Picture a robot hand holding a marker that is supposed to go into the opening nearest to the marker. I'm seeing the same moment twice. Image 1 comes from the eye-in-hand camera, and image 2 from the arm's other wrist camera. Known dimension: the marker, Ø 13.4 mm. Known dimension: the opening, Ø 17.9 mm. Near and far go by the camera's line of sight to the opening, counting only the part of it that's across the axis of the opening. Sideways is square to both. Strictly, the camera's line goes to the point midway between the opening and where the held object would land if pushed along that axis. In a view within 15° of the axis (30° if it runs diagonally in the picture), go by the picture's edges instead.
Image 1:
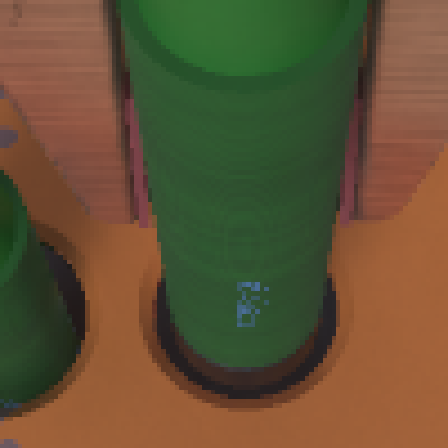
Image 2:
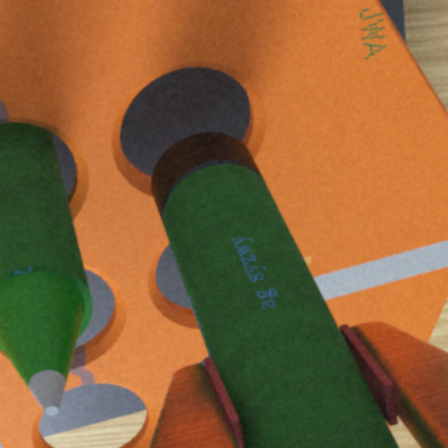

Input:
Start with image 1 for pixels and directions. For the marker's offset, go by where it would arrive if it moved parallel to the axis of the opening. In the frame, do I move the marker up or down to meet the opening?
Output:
up
